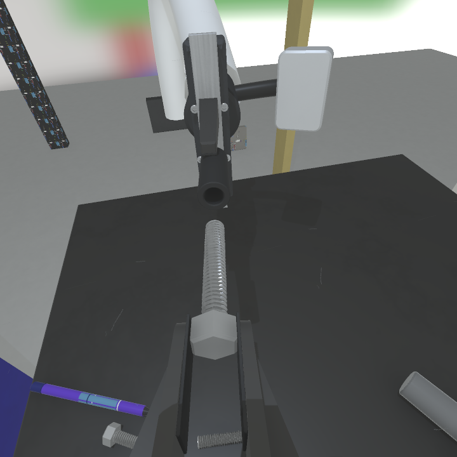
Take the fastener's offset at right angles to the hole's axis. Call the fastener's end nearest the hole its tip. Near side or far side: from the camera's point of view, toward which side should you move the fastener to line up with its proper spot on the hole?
Near side
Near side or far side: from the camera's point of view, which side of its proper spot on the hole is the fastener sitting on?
Far side
